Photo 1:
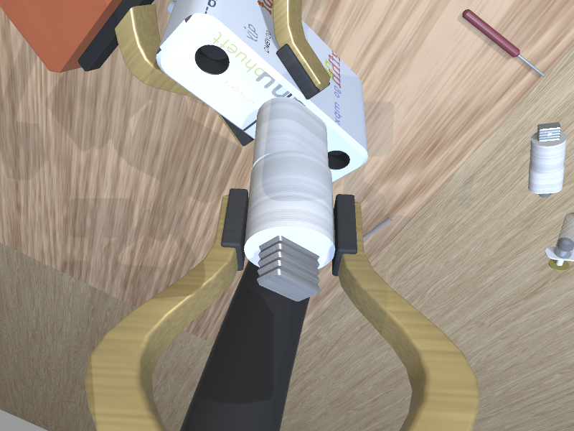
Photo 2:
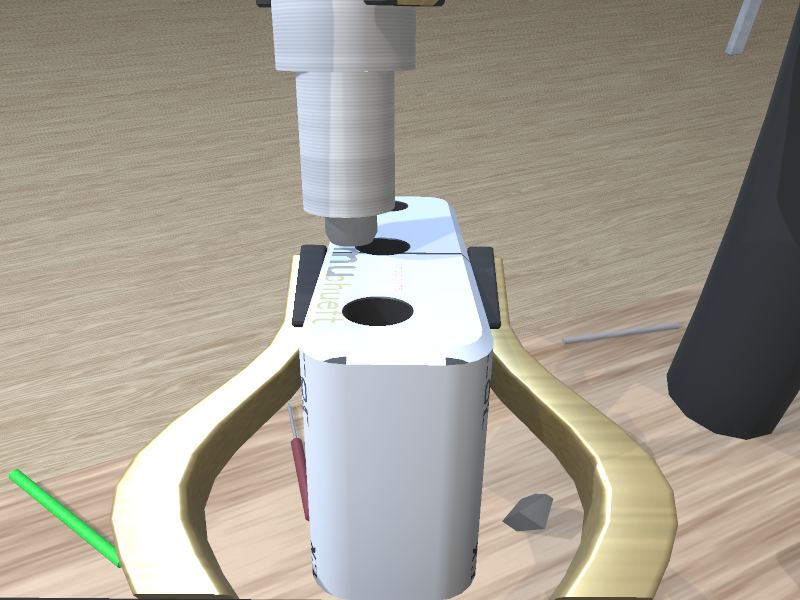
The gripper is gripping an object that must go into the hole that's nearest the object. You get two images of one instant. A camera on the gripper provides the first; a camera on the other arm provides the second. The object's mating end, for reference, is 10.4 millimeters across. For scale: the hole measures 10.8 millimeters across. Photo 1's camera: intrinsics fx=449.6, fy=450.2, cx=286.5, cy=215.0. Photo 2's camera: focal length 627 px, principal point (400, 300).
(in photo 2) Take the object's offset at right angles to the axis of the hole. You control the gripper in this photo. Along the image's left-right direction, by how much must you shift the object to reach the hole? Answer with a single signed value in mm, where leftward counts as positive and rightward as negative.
-6.2 mm
